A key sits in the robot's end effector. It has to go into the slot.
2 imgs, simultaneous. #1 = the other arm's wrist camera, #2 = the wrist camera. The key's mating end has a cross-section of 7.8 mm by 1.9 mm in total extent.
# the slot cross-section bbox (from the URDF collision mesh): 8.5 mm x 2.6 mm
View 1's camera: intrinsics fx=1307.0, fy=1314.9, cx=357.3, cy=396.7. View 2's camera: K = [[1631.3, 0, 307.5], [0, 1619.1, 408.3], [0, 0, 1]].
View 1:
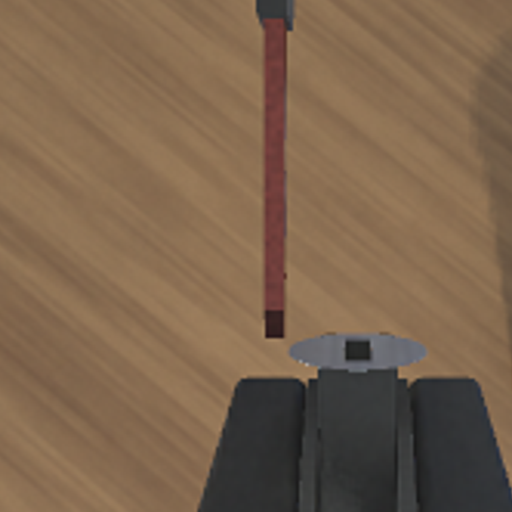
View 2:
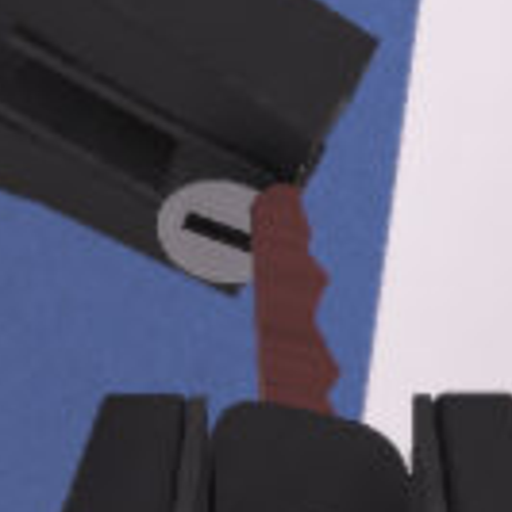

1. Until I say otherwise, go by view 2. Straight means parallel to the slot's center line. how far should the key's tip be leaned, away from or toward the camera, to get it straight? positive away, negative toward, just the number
+2°
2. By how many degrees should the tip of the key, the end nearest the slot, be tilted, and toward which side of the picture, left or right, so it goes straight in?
10° to the right
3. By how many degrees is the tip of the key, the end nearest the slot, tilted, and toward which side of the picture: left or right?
10° to the left
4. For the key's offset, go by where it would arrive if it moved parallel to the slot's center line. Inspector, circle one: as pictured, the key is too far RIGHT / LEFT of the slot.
Right
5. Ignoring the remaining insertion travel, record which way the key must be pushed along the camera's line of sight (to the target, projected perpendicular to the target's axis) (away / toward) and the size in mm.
Away, 7.4 mm
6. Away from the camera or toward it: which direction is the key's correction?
Away from the camera.
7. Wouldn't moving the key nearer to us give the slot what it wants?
No
